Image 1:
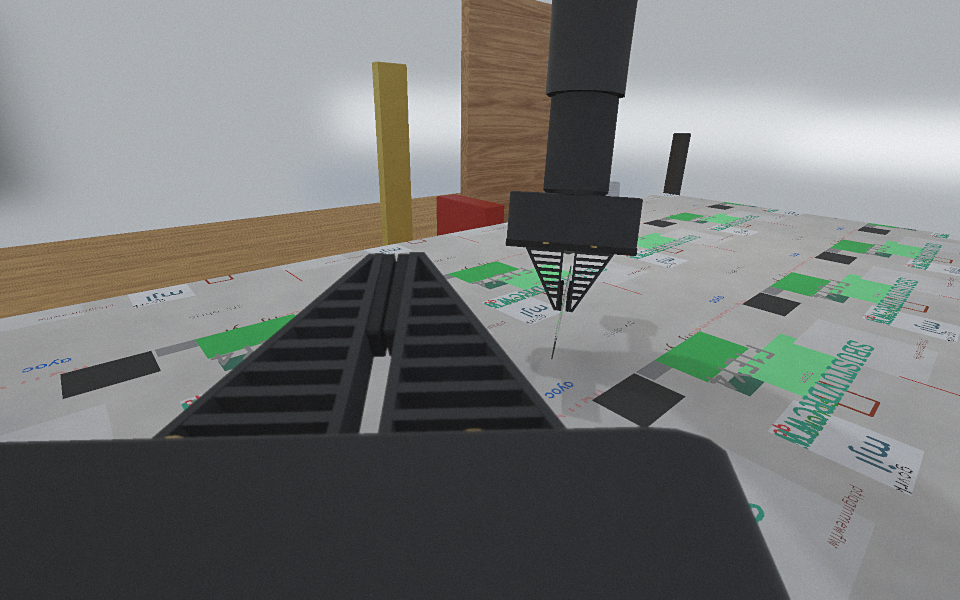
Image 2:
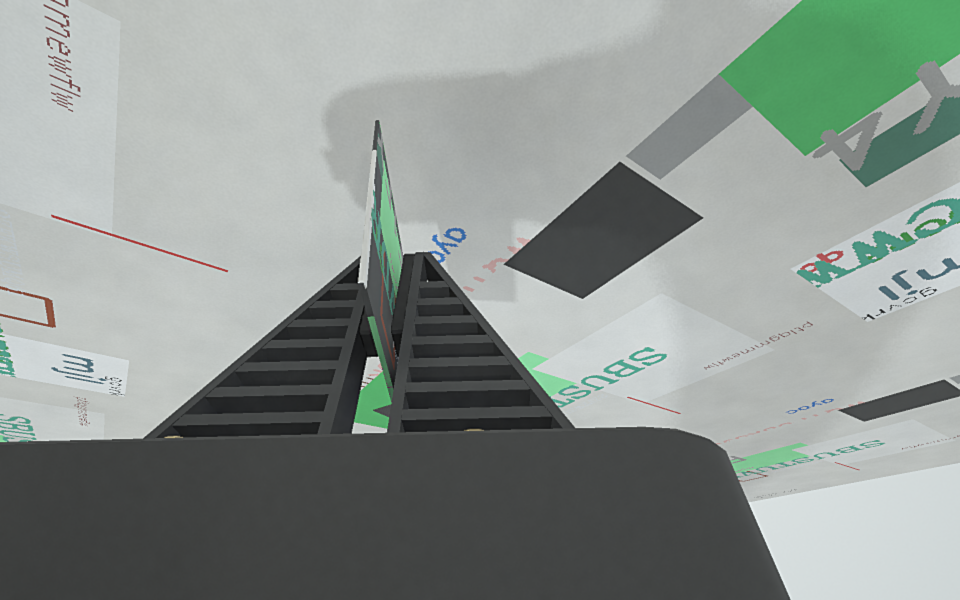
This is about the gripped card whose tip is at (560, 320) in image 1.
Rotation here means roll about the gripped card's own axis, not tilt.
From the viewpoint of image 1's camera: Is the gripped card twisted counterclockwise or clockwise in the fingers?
clockwise
